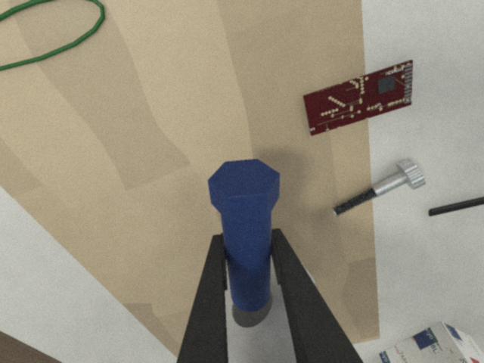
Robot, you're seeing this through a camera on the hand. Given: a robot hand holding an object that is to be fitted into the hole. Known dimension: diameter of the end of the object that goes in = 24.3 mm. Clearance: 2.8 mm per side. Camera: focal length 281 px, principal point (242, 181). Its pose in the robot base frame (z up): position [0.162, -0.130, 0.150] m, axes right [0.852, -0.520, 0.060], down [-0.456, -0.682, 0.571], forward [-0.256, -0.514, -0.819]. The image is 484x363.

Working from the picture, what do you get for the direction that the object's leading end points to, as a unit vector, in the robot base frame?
[-0.48, -0.88, -0.02]
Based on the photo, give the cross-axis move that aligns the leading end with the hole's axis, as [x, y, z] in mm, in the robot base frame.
[-3.5, 0.0, 0.7]
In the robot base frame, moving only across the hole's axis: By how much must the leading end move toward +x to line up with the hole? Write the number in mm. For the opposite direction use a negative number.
-4
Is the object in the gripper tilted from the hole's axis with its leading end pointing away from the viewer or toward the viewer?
Away
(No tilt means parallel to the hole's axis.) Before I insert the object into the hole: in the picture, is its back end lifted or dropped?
Lifted
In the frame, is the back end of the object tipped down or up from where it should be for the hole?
up
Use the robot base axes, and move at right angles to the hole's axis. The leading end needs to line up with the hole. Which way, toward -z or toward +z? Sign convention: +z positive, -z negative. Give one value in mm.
1
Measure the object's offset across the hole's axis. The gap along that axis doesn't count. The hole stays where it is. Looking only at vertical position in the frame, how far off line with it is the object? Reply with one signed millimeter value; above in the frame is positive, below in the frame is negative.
+3 mm
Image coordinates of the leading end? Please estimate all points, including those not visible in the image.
(250, 294)
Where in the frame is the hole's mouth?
(251, 303)
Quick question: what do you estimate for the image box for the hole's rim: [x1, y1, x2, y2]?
[231, 280, 272, 327]
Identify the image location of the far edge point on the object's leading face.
(241, 283)
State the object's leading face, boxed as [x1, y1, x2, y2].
[234, 280, 266, 310]
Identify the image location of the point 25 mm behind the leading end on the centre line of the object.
(249, 269)
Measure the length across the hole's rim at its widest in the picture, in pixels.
50 px
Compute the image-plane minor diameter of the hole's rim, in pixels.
37 px
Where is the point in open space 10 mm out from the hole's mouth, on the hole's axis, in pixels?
(243, 295)
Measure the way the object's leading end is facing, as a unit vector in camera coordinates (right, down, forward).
[0.05, 0.81, 0.59]
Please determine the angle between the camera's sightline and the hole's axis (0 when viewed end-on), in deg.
41 degrees
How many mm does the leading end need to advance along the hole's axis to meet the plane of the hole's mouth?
7 mm
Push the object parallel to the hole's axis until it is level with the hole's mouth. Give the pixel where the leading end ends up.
(256, 300)
